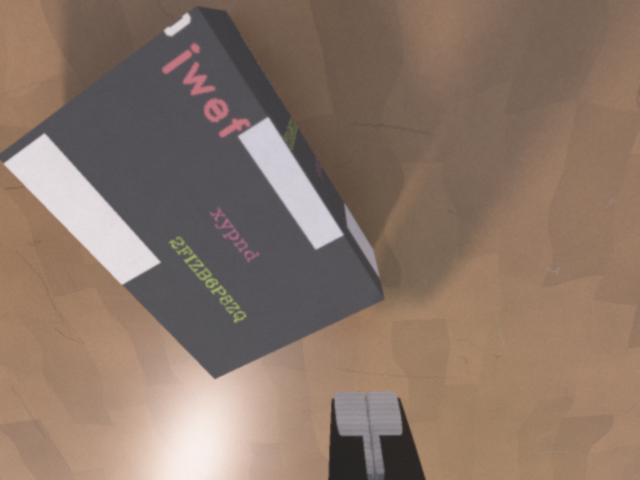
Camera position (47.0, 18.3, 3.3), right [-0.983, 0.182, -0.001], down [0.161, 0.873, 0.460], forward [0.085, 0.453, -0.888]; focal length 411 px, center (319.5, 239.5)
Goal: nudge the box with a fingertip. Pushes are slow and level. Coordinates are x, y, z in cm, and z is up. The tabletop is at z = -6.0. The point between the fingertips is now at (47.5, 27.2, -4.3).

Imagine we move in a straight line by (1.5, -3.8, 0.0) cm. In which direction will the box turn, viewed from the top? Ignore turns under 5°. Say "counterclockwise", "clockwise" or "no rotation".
no rotation
